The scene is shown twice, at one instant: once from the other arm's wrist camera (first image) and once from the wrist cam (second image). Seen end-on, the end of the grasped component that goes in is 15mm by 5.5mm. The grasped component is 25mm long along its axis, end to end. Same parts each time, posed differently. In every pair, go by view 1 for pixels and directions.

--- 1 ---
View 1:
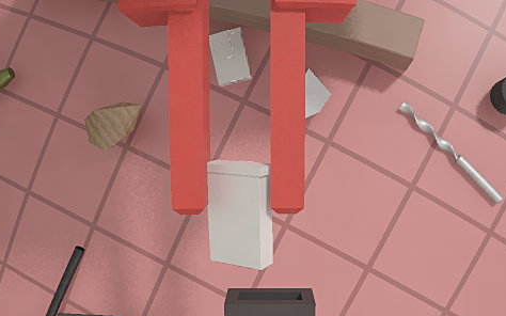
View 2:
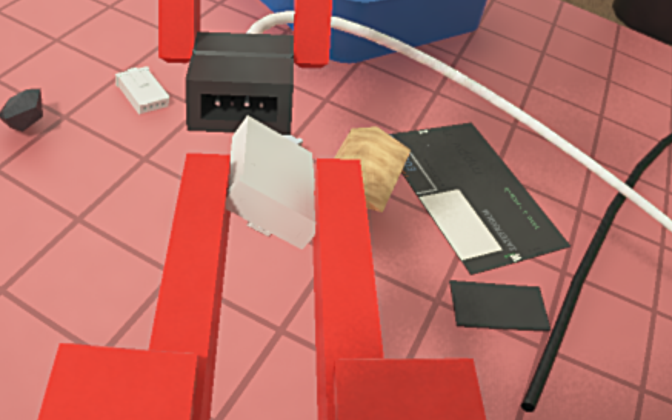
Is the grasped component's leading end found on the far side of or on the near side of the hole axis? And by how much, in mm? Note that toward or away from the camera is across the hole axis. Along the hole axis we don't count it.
far side, 3.4 mm
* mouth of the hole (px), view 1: (269, 295)

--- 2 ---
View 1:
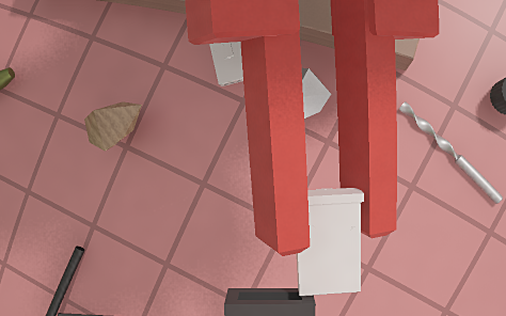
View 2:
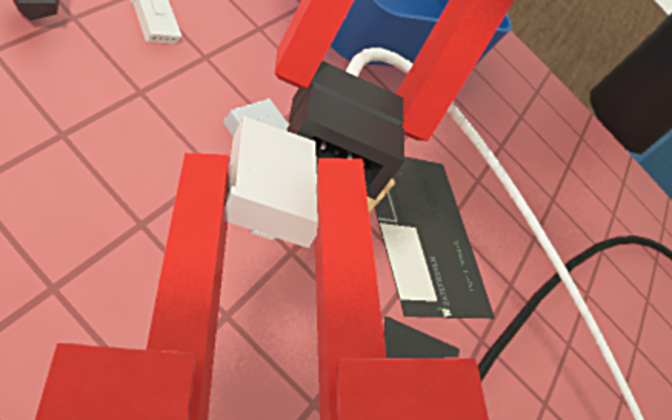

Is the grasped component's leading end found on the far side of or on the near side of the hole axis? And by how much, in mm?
far side, 1.4 mm
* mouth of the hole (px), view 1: (269, 295)

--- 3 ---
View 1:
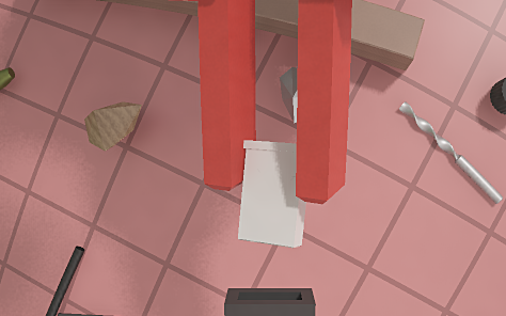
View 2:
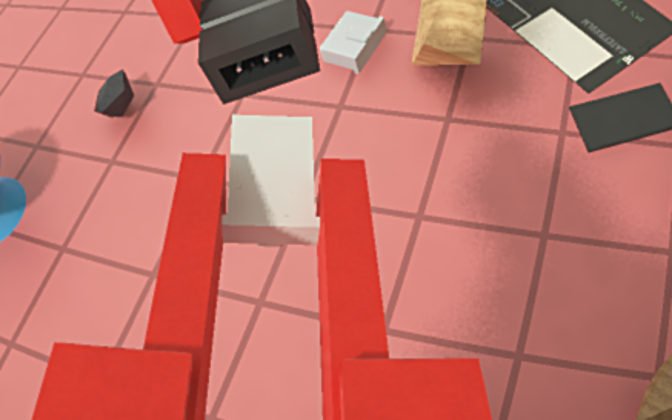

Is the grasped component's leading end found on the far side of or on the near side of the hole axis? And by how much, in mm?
far side, 4.5 mm
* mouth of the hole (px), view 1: (269, 295)
